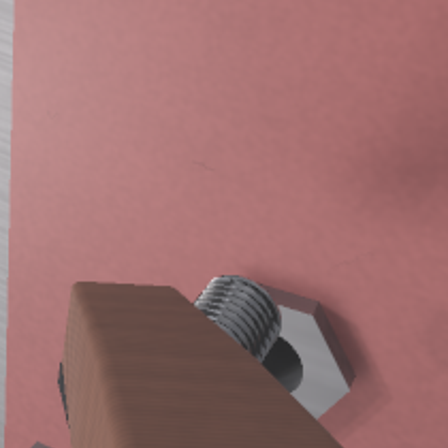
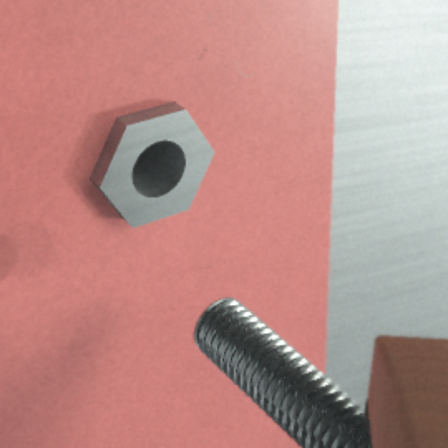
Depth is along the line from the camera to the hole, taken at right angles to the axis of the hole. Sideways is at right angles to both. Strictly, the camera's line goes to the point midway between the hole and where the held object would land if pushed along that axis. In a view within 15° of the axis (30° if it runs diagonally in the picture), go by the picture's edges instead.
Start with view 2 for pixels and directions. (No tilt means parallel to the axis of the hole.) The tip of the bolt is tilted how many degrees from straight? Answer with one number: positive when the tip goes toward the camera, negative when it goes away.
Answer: +4°
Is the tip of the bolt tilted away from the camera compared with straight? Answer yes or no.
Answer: no
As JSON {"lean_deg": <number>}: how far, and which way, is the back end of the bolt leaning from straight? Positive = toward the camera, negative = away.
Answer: {"lean_deg": -4}
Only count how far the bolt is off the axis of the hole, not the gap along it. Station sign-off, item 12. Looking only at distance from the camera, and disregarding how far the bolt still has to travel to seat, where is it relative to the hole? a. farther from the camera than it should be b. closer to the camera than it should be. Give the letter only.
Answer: a
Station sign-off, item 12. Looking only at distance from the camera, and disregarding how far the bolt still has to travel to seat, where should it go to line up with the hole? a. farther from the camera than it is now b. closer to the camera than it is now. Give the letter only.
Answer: b
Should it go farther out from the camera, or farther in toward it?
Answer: Farther in toward the camera, 9 mm.
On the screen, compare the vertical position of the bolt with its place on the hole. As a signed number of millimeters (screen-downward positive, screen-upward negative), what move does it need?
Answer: -7 mm
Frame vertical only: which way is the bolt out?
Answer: Toward the bottom
